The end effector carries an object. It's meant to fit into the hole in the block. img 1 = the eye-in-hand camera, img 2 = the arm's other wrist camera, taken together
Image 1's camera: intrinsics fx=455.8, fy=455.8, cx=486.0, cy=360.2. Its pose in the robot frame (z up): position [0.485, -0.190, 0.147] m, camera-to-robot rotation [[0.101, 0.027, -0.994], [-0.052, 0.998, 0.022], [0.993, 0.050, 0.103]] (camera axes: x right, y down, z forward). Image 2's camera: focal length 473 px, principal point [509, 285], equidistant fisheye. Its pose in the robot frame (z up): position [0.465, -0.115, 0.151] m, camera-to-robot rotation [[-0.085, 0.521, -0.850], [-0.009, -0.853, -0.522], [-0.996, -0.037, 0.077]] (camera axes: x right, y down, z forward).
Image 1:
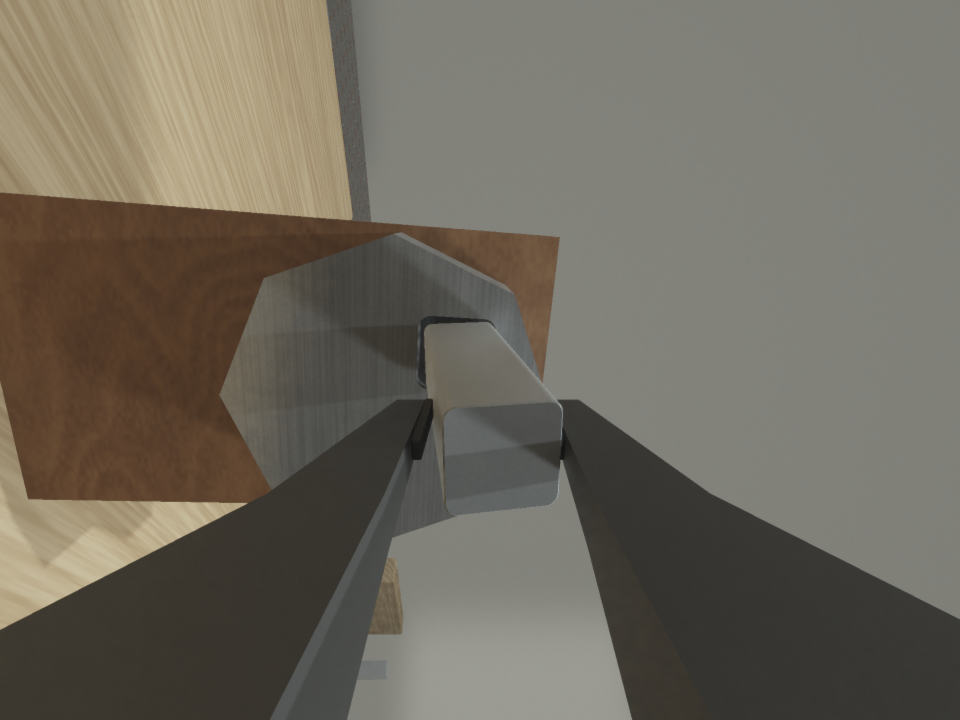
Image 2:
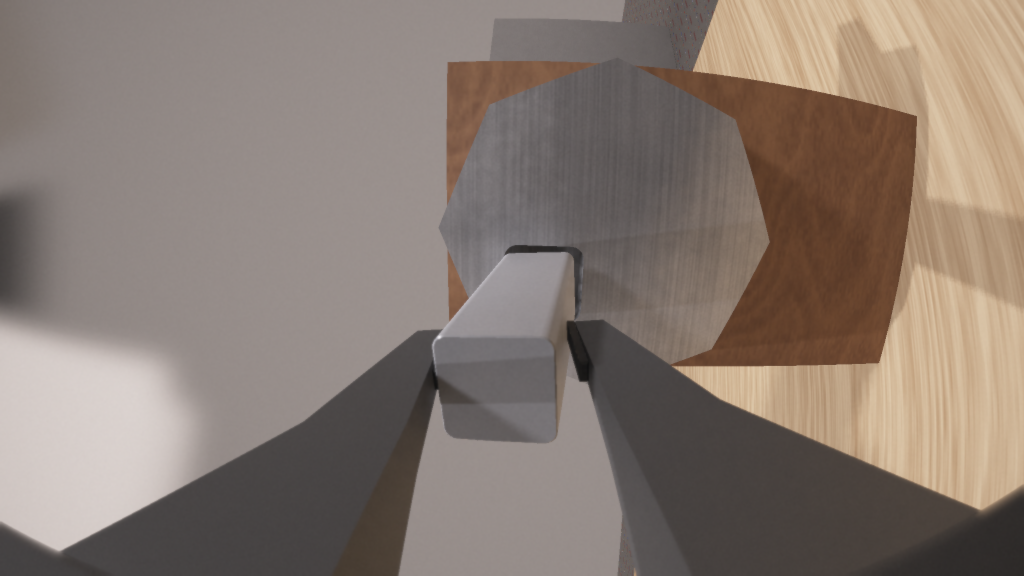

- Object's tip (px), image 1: [459, 356]
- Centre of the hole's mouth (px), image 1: [455, 354]
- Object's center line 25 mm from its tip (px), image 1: [471, 384]
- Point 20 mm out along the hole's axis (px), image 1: [457, 375]
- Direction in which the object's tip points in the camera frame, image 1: [-0.17, -0.29, 0.94]
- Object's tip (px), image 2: [539, 287]
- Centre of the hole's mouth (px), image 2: [543, 284]
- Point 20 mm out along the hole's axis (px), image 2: [541, 305]
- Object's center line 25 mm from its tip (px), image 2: [527, 315]
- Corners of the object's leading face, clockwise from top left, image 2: [502, 253], [573, 251], [575, 320], [506, 320]
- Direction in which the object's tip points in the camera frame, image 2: [0.18, -0.28, 0.94]
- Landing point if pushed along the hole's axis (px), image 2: [539, 285]
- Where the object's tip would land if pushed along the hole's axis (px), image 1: [459, 354]
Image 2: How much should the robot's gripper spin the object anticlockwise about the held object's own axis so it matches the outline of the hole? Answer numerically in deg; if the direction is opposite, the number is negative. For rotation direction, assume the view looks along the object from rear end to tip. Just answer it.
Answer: -4
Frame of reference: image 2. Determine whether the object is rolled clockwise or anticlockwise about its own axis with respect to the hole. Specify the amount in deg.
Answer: 4° anticlockwise
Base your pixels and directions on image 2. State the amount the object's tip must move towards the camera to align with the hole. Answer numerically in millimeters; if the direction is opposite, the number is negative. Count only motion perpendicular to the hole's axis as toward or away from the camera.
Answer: +0.3
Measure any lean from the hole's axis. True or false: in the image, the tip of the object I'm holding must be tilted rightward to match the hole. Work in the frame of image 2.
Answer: False
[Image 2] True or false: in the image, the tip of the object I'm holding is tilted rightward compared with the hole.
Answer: True
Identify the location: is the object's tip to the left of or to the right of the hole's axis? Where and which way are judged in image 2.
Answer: Left
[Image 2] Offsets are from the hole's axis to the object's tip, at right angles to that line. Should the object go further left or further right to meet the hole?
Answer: right
